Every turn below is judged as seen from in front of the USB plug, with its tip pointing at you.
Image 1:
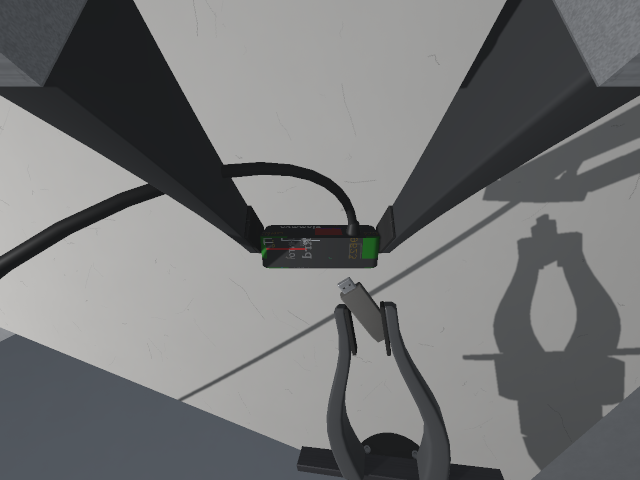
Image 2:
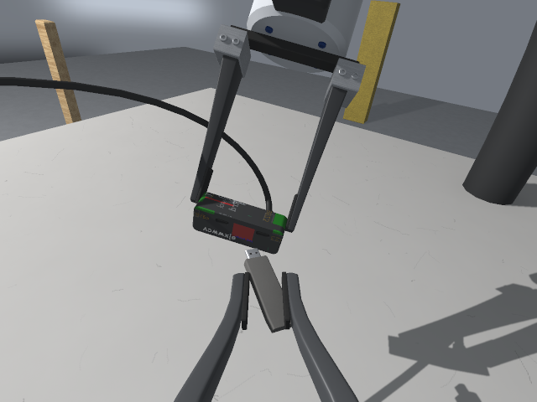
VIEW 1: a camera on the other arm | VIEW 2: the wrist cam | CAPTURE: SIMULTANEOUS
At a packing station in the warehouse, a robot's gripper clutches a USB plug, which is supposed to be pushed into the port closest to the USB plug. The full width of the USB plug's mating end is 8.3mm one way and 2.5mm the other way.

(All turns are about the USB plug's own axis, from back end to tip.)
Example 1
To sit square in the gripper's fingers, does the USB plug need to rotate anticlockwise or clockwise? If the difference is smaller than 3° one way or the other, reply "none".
clockwise

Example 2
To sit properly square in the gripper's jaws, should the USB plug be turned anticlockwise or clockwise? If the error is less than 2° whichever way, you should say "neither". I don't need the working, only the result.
clockwise

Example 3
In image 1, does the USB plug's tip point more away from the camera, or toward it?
toward
